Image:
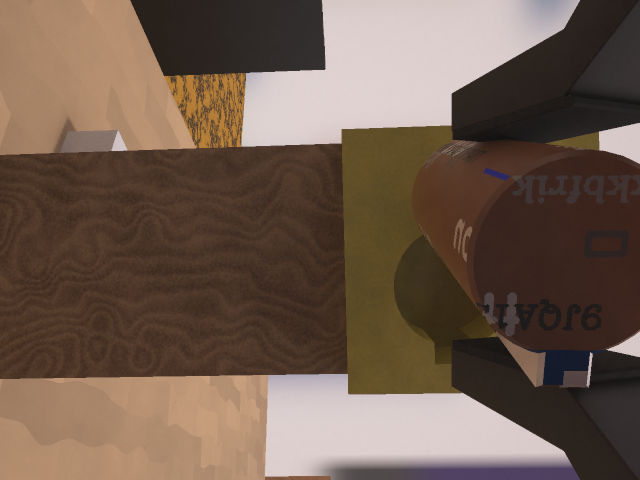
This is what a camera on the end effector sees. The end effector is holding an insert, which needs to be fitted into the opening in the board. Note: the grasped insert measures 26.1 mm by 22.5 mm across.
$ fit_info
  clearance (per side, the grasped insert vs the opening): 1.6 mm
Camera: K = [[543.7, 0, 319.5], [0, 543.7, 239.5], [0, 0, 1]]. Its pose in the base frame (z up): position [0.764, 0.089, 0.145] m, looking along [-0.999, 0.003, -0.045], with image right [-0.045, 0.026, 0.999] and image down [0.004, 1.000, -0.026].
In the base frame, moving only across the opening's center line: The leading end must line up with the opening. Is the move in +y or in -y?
+y

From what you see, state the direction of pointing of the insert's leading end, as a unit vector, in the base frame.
[-0.98, -0.21, -0.01]

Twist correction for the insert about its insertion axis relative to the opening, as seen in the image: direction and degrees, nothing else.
counterclockwise 2°

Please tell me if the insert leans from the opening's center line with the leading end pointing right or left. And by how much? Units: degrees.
1 degree left

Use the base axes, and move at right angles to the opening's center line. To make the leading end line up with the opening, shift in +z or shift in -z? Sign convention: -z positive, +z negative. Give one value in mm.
0.8

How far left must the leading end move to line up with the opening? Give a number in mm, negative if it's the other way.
0.3

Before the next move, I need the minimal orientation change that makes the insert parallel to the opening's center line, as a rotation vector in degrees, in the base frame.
[0, 0, -12]

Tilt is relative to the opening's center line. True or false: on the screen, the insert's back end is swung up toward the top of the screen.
False

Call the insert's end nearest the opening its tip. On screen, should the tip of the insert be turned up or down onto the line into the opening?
down

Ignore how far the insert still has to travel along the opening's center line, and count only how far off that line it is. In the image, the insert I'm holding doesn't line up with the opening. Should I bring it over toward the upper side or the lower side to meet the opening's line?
lower

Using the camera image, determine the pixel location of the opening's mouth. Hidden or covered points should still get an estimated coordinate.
[454, 286]

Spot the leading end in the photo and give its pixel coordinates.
[472, 197]

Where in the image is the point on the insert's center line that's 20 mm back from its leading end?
[504, 216]

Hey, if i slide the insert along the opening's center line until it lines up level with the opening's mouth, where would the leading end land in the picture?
[456, 202]
